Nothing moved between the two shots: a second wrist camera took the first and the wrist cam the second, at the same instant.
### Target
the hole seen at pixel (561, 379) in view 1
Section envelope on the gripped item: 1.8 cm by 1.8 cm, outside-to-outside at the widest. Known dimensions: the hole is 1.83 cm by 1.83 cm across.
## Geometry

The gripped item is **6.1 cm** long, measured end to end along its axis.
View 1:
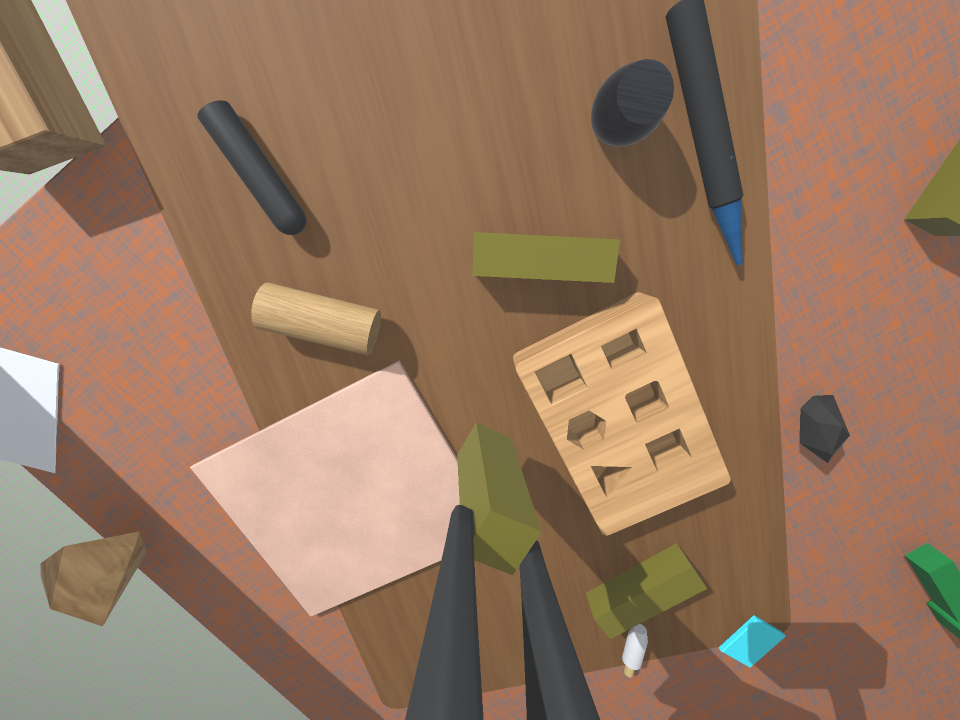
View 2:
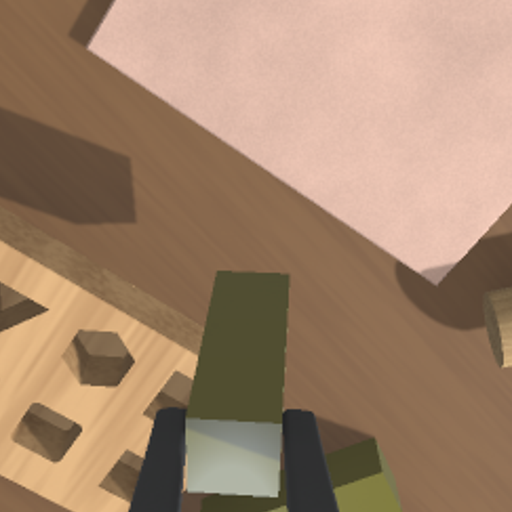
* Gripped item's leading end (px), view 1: x=484, y=446
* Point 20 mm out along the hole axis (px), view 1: x=570, y=395
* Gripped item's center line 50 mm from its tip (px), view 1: x=497, y=519
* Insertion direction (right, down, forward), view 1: [-0.01, -0.28, 0.96]
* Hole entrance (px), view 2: x=185, y=408
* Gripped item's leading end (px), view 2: x=252, y=304
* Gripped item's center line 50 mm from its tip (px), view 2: x=237, y=423
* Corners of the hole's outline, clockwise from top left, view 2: x=175, y=370, x=229, y=401, x=194, y=443, x=141, y=414
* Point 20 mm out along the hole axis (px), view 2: x=180, y=449
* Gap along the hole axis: 13.3 mm
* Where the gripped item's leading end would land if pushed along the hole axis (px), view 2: x=252, y=281
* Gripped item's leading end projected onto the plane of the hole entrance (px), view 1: x=483, y=433
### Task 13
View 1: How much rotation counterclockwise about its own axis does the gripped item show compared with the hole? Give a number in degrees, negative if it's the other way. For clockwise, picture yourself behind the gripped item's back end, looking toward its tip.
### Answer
34
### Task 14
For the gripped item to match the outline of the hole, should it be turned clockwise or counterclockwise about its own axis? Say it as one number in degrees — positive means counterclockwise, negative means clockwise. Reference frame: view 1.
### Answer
-34
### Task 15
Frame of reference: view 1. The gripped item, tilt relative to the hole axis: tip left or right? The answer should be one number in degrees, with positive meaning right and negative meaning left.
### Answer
-4
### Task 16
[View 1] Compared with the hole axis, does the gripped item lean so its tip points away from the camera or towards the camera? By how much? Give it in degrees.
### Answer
Towards, 1 degree
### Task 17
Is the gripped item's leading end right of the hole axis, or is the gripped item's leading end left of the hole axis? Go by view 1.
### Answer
Left
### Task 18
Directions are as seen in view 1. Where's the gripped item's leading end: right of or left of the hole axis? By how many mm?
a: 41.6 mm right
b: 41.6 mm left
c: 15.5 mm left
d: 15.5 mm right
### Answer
b
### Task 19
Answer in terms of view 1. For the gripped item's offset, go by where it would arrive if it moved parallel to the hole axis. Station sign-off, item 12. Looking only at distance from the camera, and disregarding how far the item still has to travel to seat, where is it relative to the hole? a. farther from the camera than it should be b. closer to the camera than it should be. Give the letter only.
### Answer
a
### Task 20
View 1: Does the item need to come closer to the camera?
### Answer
Yes.
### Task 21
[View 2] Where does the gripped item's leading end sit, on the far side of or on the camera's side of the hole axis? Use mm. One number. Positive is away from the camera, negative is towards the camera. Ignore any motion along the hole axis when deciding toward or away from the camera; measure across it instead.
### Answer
-41.8
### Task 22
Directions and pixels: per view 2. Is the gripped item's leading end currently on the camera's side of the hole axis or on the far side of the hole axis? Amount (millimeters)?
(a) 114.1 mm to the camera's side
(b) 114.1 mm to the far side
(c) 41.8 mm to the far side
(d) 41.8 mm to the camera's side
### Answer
d
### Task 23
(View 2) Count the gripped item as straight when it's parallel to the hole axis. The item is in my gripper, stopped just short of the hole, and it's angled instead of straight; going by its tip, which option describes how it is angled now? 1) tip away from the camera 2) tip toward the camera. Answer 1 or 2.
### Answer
2
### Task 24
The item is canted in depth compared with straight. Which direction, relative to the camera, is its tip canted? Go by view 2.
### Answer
Toward the camera
